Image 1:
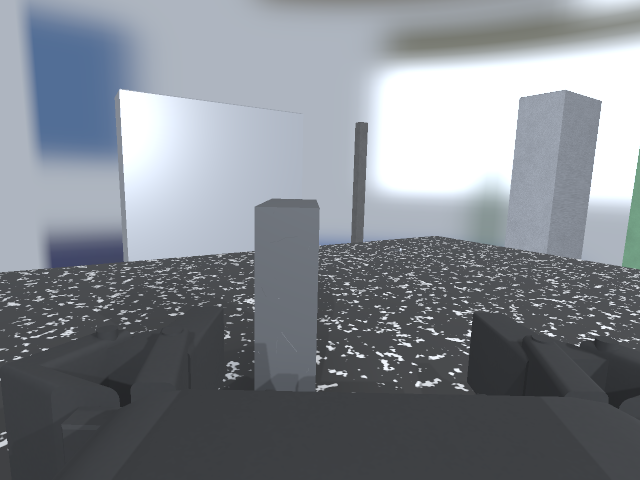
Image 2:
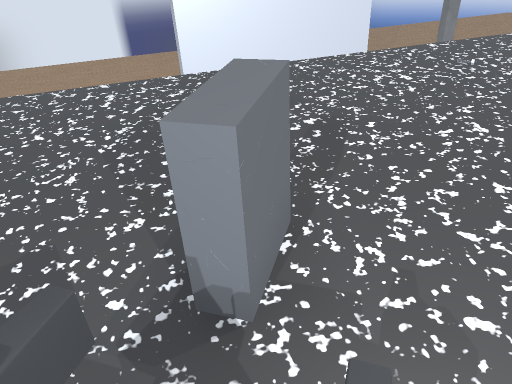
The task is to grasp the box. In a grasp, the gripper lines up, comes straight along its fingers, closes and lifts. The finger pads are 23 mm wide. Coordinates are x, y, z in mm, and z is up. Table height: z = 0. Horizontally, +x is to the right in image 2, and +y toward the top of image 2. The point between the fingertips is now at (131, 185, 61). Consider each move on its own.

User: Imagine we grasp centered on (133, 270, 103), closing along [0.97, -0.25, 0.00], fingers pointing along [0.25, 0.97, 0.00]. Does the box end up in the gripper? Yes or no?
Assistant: Yes

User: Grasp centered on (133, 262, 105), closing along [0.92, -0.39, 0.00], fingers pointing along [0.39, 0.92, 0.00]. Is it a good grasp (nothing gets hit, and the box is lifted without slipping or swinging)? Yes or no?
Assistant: Yes

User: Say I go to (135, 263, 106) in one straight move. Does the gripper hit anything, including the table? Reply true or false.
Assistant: false

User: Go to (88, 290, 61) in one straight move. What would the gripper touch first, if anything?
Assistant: The box

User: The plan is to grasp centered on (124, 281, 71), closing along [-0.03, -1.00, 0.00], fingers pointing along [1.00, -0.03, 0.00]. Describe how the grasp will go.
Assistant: It slips out as the fingers close.

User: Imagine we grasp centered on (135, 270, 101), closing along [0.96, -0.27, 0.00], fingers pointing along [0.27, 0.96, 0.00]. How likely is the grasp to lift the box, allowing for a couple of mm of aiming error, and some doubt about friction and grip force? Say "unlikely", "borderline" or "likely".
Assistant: likely

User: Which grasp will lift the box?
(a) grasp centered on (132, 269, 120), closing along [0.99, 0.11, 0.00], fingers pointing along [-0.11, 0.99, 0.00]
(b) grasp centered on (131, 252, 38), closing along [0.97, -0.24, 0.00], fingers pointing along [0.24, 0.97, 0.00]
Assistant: (b)

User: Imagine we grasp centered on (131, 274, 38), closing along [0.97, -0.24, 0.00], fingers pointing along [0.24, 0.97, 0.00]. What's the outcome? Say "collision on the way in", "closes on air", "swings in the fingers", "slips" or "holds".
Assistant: holds

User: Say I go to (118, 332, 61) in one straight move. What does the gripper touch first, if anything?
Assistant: The box

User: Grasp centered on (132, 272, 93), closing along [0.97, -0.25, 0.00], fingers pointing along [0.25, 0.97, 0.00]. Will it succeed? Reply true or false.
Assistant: true
